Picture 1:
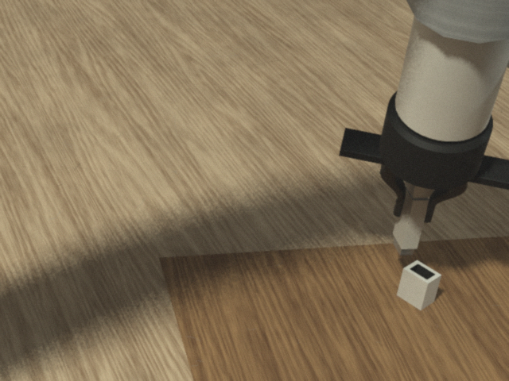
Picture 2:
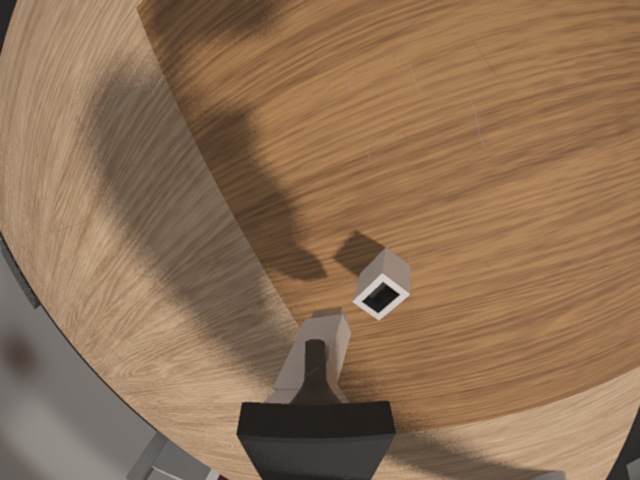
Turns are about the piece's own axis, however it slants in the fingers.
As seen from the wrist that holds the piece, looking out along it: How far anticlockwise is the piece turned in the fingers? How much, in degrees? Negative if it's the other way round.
23
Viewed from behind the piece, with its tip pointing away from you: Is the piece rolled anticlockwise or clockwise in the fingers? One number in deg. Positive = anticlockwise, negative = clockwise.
23
